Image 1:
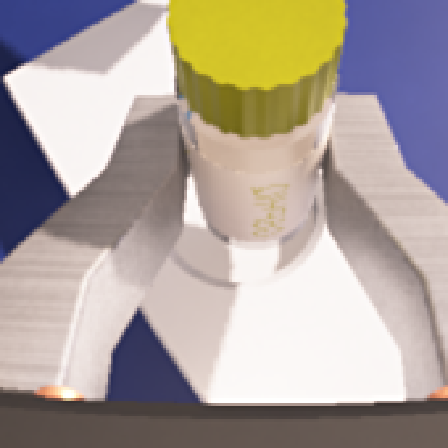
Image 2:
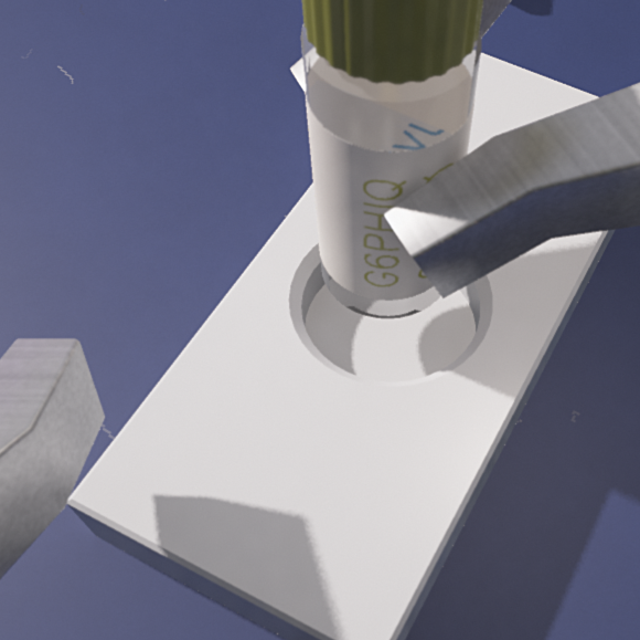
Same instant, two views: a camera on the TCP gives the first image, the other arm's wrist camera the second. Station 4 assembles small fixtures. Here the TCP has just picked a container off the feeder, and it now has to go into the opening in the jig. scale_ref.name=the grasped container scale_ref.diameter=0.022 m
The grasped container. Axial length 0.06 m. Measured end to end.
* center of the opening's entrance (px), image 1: (239, 202)
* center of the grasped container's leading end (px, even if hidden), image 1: (255, 199)
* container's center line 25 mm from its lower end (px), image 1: (255, 143)
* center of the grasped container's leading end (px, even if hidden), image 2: (386, 272)
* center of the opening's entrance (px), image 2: (391, 297)
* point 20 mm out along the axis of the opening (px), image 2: (393, 219)
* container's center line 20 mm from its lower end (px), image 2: (388, 189)
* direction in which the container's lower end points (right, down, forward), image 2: [-0.05, 0.46, 0.89]
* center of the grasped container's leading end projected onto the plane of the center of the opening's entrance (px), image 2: (386, 283)
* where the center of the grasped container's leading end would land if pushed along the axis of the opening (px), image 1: (254, 205)

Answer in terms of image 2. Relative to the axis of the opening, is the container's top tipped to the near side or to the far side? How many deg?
0 deg

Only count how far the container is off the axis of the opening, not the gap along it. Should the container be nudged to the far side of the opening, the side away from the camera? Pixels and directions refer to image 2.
No

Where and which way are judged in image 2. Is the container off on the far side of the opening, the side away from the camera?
Yes

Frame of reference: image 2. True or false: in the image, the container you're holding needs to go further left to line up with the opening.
False
